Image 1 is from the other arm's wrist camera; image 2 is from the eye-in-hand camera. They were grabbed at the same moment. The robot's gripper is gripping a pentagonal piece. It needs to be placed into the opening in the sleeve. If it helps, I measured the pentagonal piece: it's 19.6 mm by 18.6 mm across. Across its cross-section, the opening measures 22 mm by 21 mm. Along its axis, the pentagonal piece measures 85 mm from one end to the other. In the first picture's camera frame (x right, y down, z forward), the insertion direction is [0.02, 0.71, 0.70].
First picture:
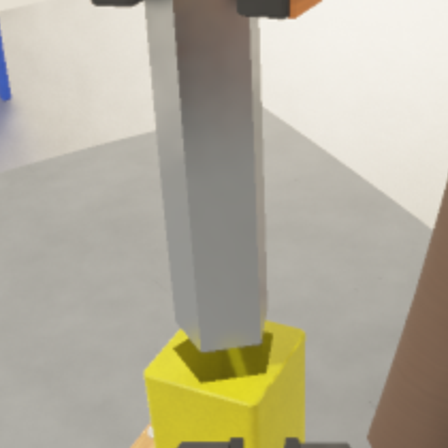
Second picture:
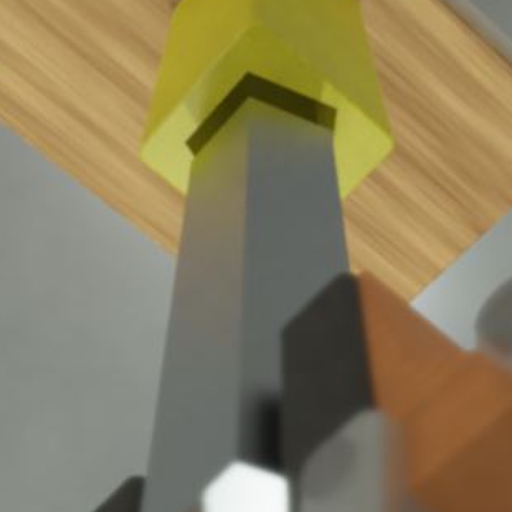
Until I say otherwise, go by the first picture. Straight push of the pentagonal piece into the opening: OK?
Yes. It's lined up and straight, so push it straight in.
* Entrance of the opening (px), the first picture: (226, 350)
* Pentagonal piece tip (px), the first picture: (224, 323)
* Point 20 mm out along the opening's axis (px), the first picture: (220, 271)
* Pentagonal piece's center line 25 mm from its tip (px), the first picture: (217, 218)
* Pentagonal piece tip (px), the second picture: (265, 167)
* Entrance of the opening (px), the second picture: (265, 149)
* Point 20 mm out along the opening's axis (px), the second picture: (265, 205)
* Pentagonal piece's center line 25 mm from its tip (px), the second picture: (265, 245)
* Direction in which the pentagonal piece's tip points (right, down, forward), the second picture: [0.05, -0.51, 0.86]
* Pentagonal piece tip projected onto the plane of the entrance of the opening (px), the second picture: (265, 149)
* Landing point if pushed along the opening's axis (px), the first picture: (226, 350)
